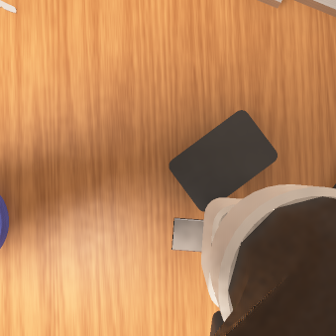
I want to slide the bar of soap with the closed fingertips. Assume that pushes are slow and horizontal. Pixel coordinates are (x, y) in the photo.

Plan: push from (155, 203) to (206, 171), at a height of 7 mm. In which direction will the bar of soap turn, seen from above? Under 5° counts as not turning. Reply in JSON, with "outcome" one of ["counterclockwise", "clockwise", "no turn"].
{"outcome": "no turn"}
